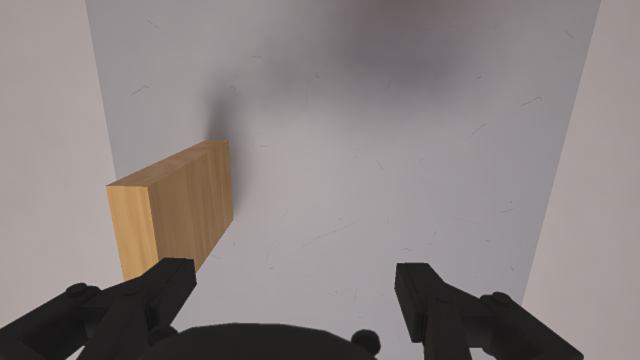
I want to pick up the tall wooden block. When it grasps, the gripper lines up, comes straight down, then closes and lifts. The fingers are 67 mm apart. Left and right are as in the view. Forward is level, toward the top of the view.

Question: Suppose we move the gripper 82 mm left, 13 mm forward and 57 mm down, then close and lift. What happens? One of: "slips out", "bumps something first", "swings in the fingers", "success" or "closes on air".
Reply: success
